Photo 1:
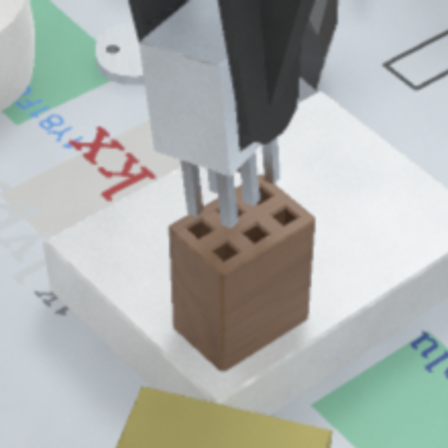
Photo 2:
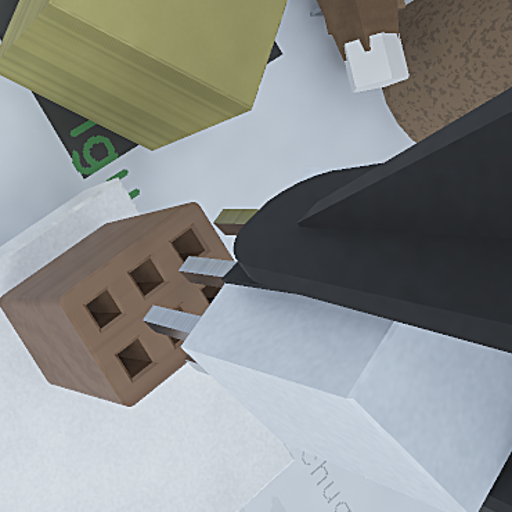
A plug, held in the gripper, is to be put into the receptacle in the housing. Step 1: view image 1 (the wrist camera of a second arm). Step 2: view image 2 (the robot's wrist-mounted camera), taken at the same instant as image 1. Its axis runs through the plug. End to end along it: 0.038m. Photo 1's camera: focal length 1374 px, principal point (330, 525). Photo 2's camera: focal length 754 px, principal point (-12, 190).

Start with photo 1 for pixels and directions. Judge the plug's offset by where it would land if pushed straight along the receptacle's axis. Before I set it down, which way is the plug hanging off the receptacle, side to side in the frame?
Left
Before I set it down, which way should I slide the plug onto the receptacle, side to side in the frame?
Right
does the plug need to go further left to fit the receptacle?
no
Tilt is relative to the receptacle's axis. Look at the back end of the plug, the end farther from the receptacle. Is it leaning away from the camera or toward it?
Away
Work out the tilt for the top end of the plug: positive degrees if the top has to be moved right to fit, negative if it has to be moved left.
+5°
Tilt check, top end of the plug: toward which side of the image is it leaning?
Left
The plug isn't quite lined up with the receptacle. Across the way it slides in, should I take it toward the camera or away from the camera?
away
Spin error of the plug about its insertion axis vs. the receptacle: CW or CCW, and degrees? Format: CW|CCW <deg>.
CCW 18
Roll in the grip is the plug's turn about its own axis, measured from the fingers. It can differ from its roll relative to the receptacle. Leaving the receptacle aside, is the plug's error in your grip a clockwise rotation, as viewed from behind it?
No
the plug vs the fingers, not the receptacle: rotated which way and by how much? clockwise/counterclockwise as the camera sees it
counterclockwise, 9°
